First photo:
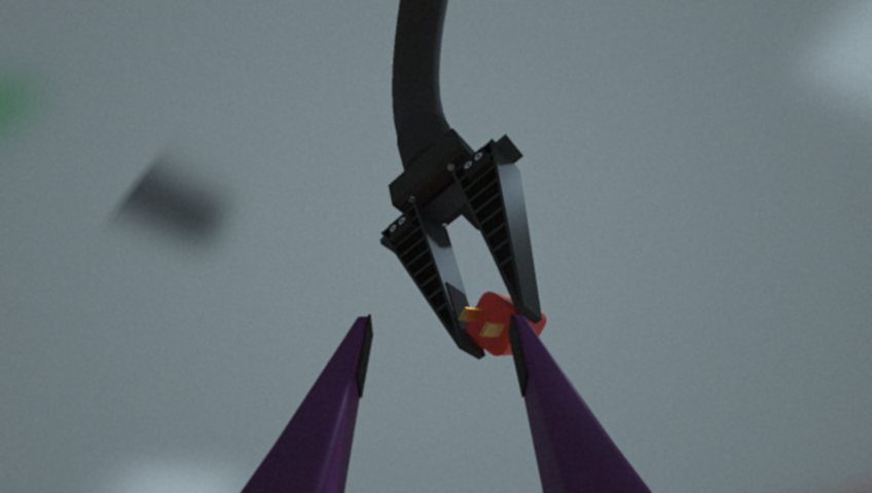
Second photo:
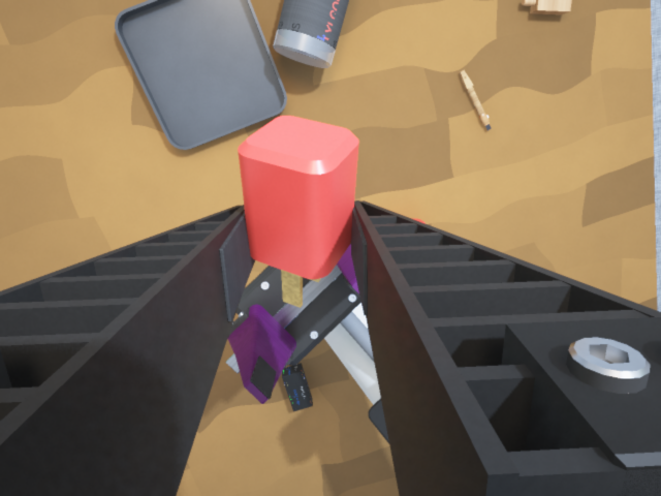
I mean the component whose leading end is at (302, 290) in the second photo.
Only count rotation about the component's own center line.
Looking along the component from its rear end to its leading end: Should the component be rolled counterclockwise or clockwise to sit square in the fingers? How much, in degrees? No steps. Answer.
counterclockwise, 27°

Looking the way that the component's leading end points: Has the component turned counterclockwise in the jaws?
no

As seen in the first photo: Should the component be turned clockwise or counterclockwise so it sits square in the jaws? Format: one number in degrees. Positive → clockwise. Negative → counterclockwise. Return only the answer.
27
